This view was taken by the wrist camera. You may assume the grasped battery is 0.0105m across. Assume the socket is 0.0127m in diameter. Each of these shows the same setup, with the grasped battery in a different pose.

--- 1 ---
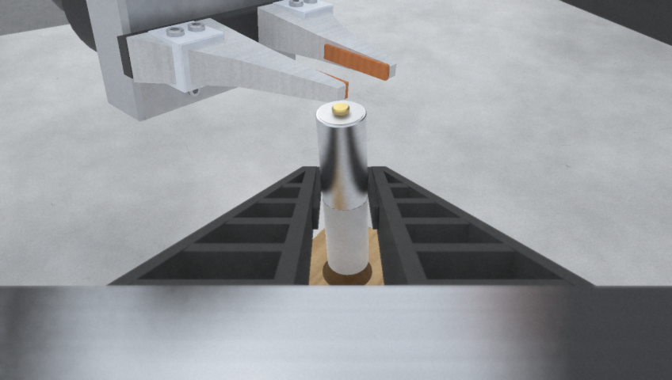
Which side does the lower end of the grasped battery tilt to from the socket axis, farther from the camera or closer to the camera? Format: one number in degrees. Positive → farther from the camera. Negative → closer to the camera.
0

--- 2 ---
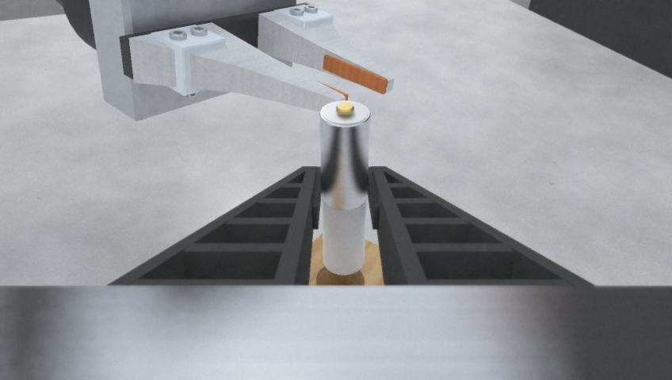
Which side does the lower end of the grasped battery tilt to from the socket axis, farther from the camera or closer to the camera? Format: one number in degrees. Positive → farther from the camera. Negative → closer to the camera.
0

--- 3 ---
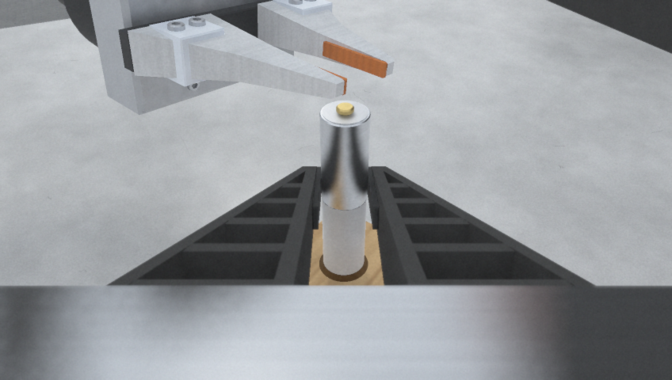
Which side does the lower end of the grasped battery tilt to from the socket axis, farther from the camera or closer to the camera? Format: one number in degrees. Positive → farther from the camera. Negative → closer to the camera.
0

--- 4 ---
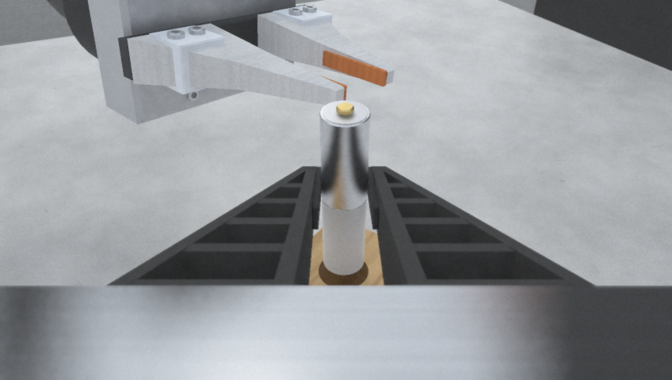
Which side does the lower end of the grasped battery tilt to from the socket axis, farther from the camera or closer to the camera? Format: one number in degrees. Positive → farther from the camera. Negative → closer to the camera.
+2

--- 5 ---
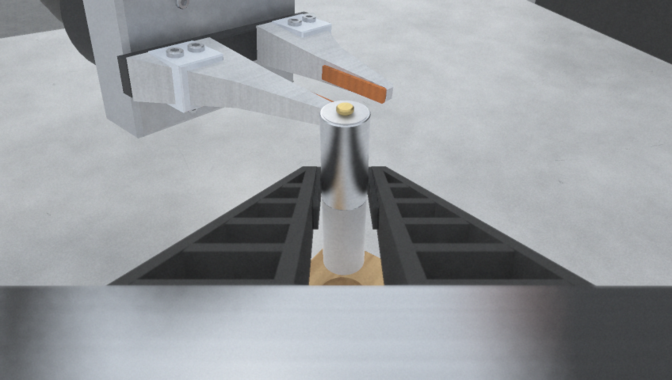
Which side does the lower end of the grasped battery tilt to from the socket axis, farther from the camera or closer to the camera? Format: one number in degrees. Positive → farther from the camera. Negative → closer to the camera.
0

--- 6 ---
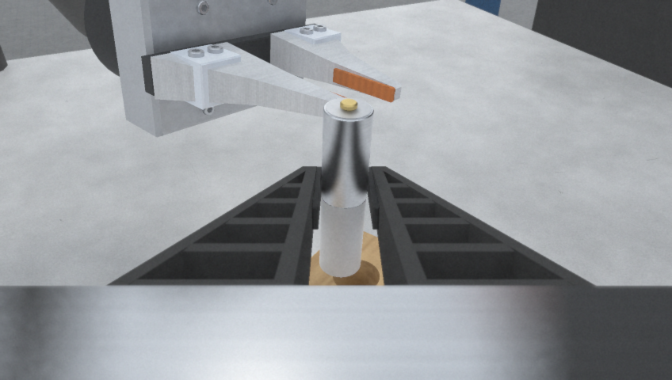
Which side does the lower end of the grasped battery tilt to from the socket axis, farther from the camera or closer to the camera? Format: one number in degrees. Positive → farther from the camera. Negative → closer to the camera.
0

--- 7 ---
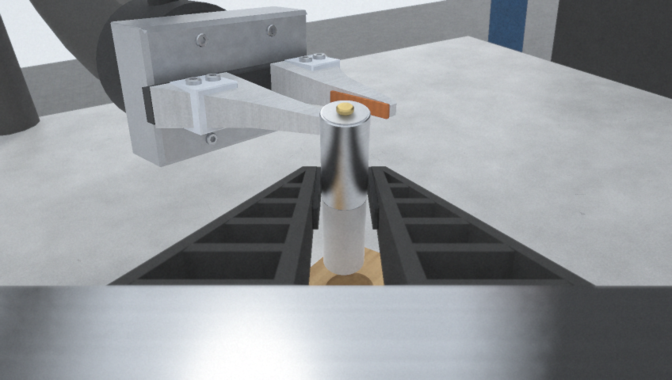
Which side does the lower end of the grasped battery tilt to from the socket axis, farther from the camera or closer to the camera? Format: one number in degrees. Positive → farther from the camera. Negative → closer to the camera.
+9
